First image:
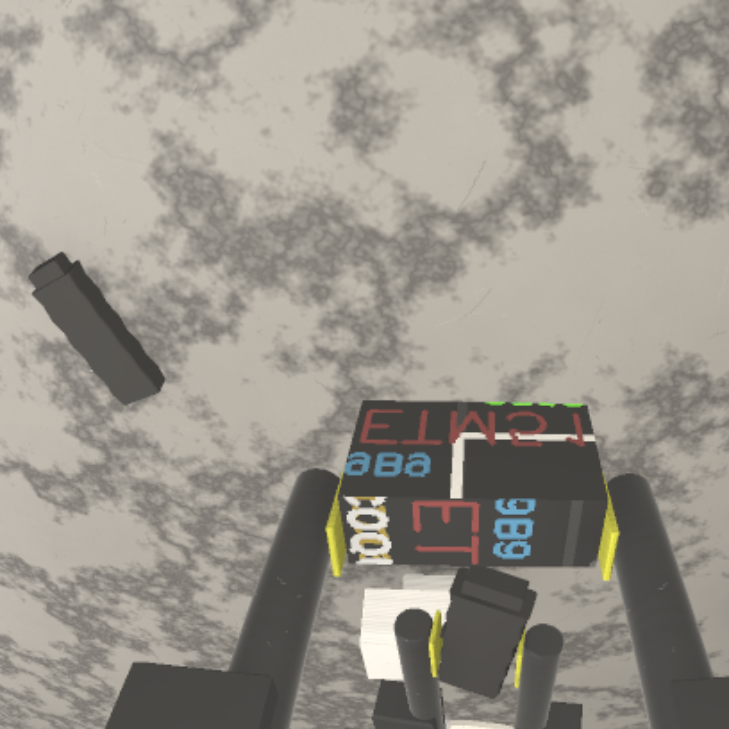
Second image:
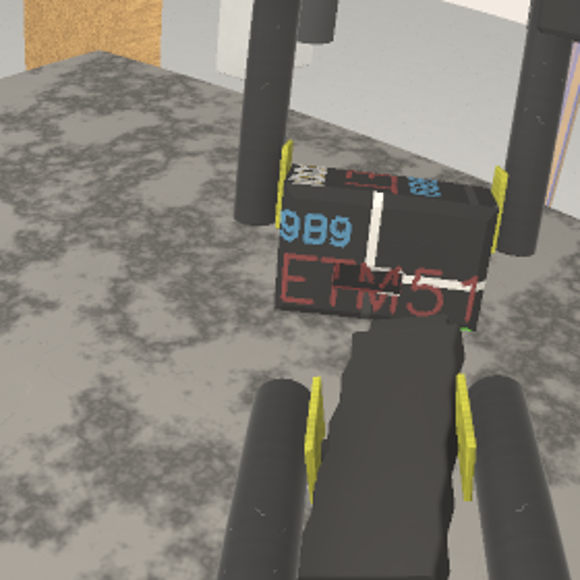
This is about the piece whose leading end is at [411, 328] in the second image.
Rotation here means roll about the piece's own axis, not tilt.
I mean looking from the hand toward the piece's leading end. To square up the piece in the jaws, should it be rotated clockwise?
Yes
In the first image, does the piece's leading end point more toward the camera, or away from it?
Toward
